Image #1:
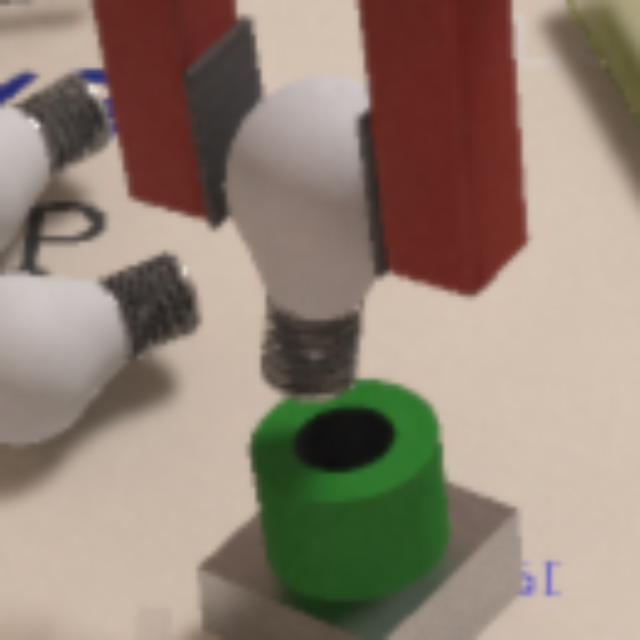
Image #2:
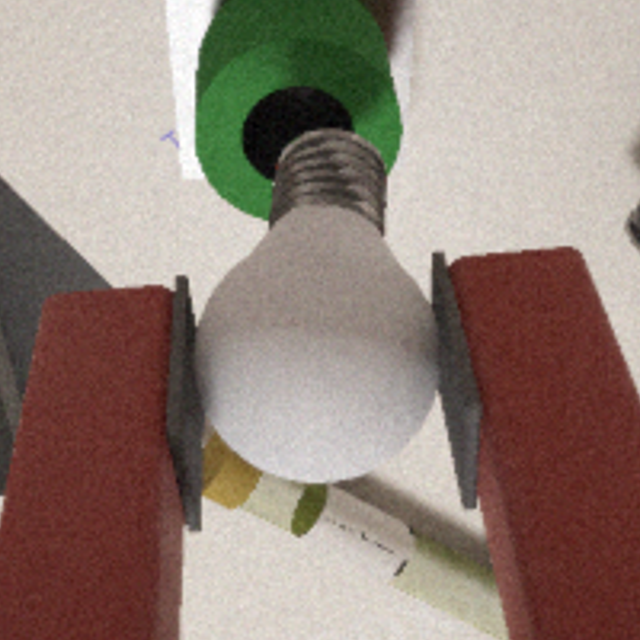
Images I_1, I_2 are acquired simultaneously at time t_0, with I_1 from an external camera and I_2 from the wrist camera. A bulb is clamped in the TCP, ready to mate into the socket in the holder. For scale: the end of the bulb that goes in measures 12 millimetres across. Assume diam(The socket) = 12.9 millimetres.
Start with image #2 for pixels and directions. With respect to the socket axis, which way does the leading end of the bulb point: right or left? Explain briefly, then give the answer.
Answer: Leading end at (331, 170)
30 mm back along its center line: (314, 394)
If it were straight, that would be at (355, 359)
The difference has a component of 44.3 px left
At about 11.45 px/mm, that's 44.3 / 11.45 = 3.9 mm
Its rear end leans asin(3.9 / 30) = 7° that way, so its leading end points right
Answer: Right
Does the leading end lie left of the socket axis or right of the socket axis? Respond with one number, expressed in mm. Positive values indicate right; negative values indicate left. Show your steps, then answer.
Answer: Leading end at (331, 170), socket at (297, 137)
Gap along the axis ≈ 9.3 mm
Pushed straight in, it lands at (325, 125)
Its miss has a component of 28.8 px right
Scale that way ≈ 8.89 px/mm
Offset = 28.8 / 8.89 = 3.2 mm
Answer: +3.2
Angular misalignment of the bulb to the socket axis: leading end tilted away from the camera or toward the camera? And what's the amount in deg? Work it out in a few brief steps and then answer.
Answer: If it were straight, the bulb would be seen about 32° from end-on
It's seen about 41° from end-on
Its rear end leans 41 - 32 = 9° away from the camera, so its leading end points toward the camera
Answer: Toward, 9 deg
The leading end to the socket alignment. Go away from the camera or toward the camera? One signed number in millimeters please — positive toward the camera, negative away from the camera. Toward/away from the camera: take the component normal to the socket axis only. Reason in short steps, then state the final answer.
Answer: Image #2: leading end at (331, 170), socket at (297, 137)
Image #1: leading end at (308, 375), socket at (344, 439)
Let g be the gap along the axis, d the offset away from image #2's camera, and s the offset to the right in image #2
s ≈ 3.2 mm
In image #2 it looks 3.7 mm out along the axis: 0.51 g + 0.86 d - 0.02 s = 3.7
In image #1 it looks 8.0 mm out along the axis: 0.79 g + 0.49 d + 0.37 s = 8.0
Solving: g = 9.4 mm, d = -1.2 mm
Answer: -1.2
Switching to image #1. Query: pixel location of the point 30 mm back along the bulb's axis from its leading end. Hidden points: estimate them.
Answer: (326, 148)
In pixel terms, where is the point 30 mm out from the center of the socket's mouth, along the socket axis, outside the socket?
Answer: (316, 229)
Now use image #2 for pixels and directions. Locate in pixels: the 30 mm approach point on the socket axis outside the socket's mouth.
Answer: (312, 305)
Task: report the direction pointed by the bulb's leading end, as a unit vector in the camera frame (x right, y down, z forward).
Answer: [0.09, -0.78, 0.62]
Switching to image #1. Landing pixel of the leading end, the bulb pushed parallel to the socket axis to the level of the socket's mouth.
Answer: (317, 437)
